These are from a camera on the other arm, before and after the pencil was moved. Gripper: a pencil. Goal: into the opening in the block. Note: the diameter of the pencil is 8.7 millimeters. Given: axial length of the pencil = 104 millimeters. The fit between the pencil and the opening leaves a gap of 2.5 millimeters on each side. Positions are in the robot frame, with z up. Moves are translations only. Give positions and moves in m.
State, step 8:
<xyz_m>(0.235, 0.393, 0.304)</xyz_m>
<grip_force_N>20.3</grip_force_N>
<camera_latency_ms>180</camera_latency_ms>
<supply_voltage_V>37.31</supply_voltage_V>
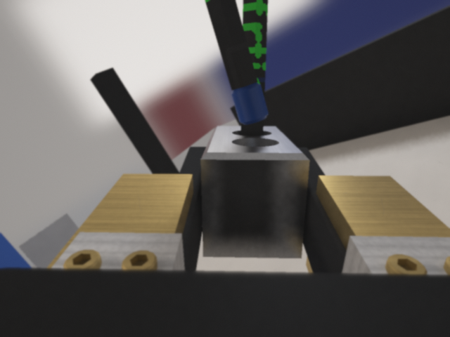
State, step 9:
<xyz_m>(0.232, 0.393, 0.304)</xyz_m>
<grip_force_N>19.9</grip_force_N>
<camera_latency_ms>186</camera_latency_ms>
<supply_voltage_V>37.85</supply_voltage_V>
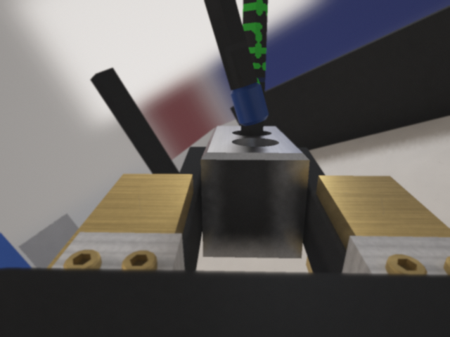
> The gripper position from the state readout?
(0.232, 0.393, 0.304)
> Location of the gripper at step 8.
(0.235, 0.393, 0.304)
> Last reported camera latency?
186 ms
